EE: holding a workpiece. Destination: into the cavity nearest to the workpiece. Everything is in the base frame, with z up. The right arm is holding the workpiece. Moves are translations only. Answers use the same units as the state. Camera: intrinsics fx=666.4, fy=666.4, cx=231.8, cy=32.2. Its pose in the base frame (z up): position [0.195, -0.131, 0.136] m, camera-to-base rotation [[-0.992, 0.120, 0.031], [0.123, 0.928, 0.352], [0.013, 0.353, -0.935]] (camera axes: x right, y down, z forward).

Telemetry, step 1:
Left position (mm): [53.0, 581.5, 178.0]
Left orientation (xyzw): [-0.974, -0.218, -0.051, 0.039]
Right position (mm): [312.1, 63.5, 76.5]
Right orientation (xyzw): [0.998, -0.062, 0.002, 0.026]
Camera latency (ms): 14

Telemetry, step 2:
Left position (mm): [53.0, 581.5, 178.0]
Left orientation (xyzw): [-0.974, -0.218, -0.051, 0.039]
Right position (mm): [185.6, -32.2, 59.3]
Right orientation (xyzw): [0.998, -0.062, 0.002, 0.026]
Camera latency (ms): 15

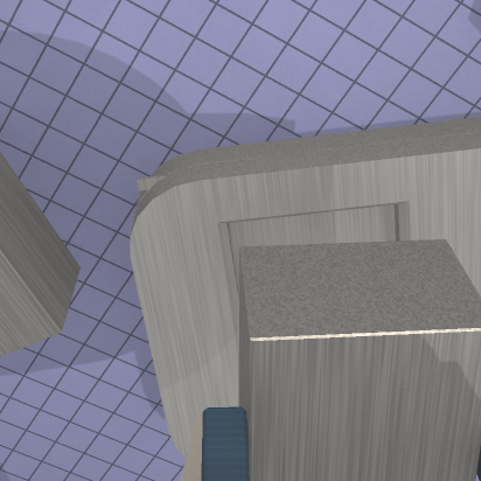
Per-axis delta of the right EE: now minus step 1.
[-126.5, -95.7, -17.2]

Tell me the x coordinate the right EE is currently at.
185.6 mm
